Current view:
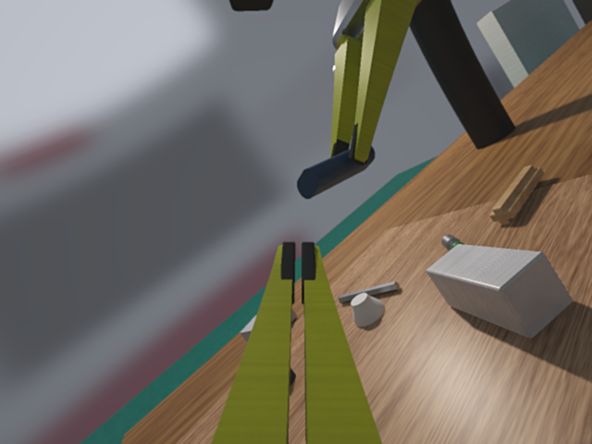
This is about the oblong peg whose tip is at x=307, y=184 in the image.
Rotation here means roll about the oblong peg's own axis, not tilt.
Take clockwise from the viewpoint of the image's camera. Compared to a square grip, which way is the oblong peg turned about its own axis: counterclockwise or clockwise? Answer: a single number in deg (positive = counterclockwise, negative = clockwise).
14
